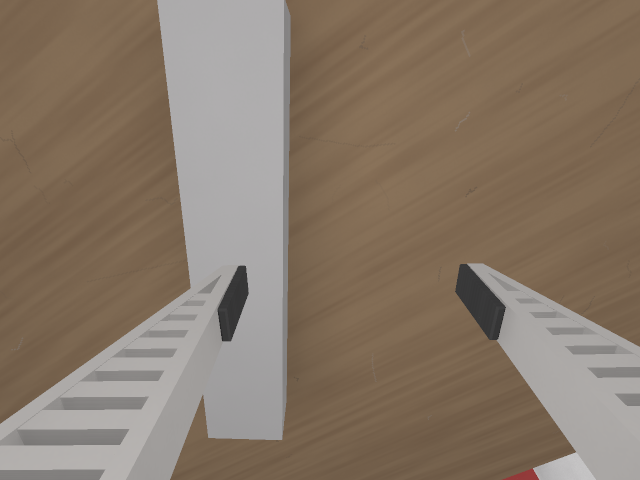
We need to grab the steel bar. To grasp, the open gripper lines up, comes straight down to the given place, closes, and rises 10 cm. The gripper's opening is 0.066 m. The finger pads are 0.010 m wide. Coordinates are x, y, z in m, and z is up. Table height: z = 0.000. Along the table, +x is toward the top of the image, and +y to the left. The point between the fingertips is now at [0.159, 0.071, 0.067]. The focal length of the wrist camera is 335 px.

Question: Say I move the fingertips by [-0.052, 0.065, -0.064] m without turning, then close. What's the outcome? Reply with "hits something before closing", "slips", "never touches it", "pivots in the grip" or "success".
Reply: hits something before closing

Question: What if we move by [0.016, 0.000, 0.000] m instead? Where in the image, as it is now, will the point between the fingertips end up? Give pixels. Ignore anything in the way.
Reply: [354, 230]

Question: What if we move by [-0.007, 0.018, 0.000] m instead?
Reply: [296, 298]

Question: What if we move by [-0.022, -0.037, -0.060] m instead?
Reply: [412, 258]

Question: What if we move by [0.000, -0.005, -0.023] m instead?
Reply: [361, 248]

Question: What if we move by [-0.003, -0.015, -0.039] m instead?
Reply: [380, 239]

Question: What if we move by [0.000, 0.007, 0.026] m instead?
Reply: [334, 330]

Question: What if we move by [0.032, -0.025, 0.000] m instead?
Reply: [447, 178]

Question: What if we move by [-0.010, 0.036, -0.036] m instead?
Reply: [259, 257]
